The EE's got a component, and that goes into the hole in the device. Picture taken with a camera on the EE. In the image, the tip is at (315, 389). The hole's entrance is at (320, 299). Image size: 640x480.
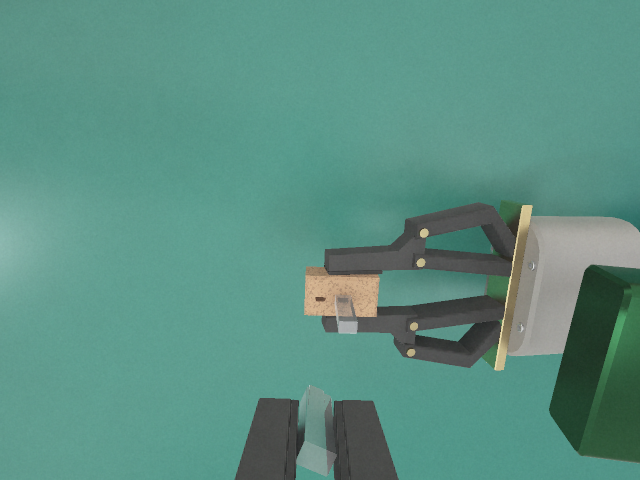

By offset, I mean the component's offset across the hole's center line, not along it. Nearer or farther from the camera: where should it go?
nearer
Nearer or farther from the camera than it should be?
farther
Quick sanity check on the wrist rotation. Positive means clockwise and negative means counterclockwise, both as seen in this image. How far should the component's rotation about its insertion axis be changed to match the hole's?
-22°
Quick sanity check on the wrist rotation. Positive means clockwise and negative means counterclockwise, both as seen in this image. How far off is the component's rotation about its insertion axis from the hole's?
22°
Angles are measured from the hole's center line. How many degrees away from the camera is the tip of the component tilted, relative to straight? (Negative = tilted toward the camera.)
12°
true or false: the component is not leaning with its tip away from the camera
false
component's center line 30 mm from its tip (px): (315, 443)
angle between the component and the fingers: 12°
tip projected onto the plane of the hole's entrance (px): (314, 301)
